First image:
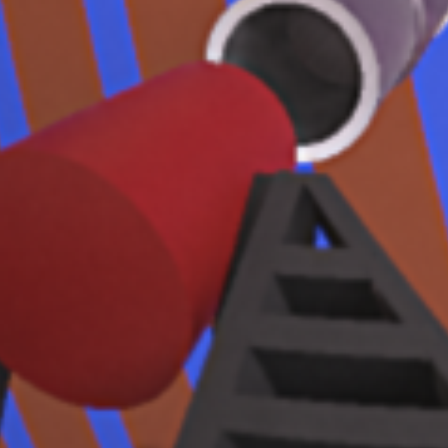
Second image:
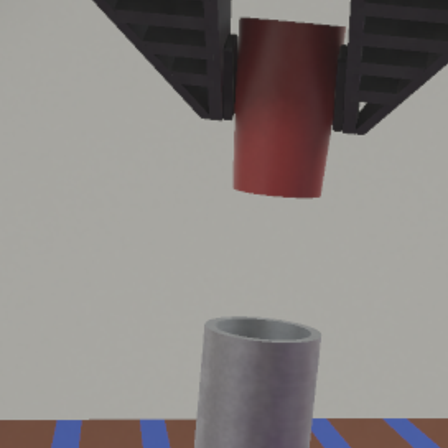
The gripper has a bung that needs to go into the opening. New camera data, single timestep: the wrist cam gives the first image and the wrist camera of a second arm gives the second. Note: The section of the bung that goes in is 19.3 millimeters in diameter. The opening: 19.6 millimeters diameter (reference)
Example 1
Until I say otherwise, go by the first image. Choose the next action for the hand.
It's lined up and straight, so slide it straight in.
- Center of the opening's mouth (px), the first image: (289, 75)
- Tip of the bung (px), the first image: (215, 144)
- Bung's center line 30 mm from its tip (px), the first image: (72, 275)
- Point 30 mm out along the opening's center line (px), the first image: (206, 151)
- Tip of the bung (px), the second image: (276, 191)
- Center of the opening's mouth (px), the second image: (263, 329)
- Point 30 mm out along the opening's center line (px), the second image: (277, 179)
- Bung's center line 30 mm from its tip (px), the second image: (291, 33)
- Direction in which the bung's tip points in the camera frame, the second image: [-0.09, 0.96, 0.28]
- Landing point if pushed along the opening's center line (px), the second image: (263, 329)
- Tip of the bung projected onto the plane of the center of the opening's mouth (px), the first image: (290, 76)
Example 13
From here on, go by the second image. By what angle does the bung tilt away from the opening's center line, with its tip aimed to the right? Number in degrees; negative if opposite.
0.2
